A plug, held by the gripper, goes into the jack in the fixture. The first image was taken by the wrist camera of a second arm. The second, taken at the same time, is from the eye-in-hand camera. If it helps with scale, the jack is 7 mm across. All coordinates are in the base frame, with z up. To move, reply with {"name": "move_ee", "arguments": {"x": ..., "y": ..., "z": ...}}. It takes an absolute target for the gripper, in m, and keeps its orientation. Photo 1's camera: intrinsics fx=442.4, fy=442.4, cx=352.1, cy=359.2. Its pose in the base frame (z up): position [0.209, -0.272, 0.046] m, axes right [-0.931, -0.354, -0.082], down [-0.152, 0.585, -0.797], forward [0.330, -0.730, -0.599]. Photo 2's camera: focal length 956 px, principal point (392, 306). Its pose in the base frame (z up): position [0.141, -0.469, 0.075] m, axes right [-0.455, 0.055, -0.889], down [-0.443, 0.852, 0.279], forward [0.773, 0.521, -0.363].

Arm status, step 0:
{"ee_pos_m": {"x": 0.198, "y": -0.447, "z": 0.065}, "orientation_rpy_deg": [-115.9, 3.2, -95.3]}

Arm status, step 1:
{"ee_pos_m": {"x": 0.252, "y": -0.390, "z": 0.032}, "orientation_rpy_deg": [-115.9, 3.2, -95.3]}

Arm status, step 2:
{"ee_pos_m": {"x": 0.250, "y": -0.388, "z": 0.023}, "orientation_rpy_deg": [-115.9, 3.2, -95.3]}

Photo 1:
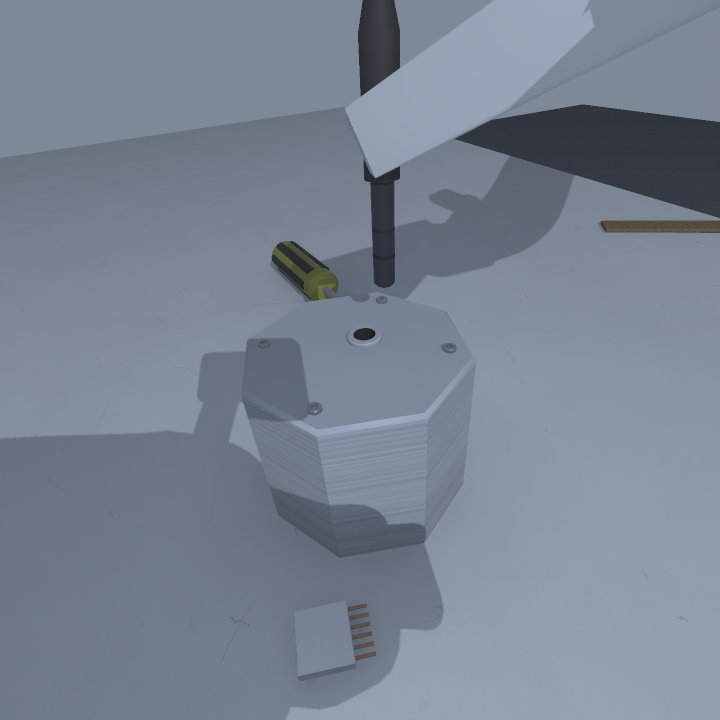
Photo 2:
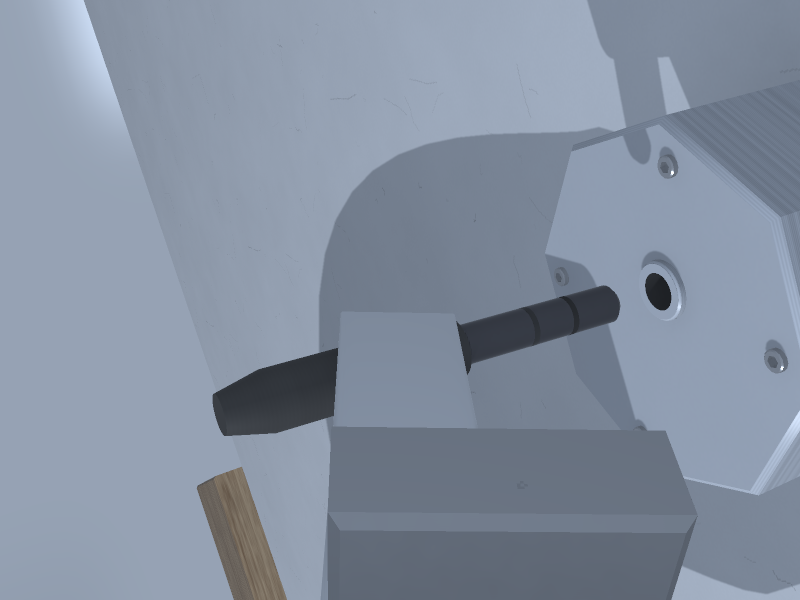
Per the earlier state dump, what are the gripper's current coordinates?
{"x": 0.250, "y": -0.388, "z": 0.023}
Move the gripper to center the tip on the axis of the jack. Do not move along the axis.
{"name": "move_ee", "arguments": {"x": 0.256, "y": -0.383, "z": 0.023}}
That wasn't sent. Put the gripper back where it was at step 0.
{"name": "move_ee", "arguments": {"x": 0.198, "y": -0.447, "z": 0.065}}
